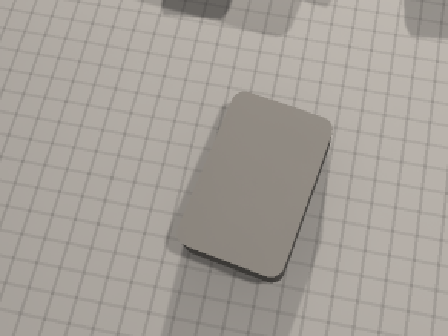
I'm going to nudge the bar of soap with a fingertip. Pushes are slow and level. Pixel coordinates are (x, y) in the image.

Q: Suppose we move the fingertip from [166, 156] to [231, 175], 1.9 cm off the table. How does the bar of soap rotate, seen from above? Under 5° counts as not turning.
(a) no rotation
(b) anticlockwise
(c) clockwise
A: a
